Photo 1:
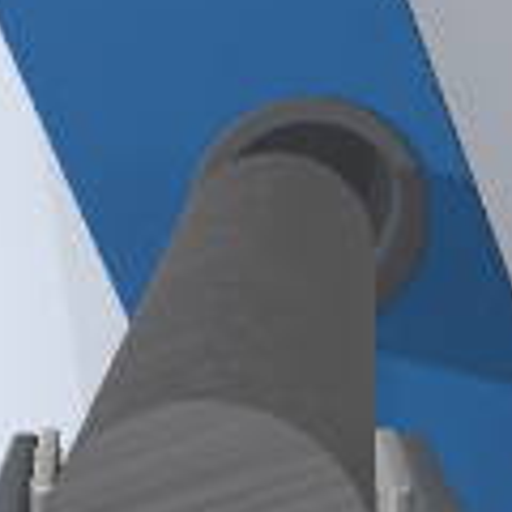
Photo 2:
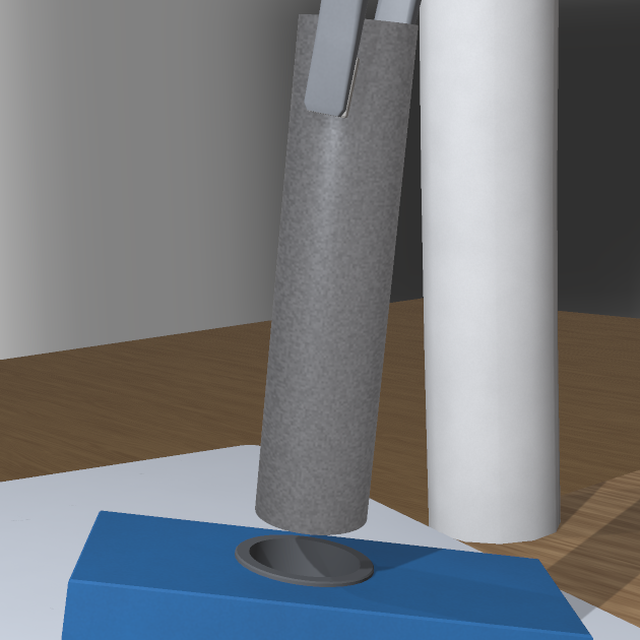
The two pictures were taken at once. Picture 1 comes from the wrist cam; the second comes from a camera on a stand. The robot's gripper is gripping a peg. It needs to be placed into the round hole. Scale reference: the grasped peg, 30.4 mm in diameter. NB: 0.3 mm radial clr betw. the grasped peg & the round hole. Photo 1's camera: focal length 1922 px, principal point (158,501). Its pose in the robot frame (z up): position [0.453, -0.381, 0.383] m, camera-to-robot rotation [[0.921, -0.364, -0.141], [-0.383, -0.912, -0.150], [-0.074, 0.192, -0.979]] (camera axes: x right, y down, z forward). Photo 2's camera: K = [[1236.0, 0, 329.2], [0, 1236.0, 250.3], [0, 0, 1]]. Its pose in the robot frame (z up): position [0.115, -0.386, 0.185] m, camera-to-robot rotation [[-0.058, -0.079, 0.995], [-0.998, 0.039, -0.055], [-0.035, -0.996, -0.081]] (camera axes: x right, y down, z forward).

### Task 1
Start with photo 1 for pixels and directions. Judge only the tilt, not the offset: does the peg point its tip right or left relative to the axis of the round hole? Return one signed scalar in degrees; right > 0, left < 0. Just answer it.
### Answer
+5
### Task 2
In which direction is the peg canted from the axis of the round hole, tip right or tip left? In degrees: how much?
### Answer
5 deg right
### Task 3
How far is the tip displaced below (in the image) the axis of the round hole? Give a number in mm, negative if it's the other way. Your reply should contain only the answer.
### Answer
+2
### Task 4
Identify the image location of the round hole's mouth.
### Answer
(308,219)
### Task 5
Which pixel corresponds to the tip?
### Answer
(274,251)
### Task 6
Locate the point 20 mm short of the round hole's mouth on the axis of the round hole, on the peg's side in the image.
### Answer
(317,246)
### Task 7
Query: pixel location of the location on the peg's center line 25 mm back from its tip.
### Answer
(266,289)
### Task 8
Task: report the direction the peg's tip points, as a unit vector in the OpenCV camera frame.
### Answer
[0.10, -0.33, 0.94]
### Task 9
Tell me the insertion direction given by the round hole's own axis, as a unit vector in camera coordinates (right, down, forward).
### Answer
[0.01, -0.34, 0.94]
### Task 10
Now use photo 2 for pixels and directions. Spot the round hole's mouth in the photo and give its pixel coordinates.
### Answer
(305,557)
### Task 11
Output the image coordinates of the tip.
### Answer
(311,513)
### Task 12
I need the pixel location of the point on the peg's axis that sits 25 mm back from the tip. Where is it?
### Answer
(319,423)
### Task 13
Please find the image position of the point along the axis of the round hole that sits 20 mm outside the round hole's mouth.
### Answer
(314,486)
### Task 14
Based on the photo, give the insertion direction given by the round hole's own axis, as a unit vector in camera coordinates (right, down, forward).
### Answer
[-0.13, 0.99, 0.07]
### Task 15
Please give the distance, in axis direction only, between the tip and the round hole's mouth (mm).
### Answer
14
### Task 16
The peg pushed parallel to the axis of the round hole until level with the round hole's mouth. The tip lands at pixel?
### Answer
(304,564)
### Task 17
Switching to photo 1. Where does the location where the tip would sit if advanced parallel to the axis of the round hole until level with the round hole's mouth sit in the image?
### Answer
(270,232)
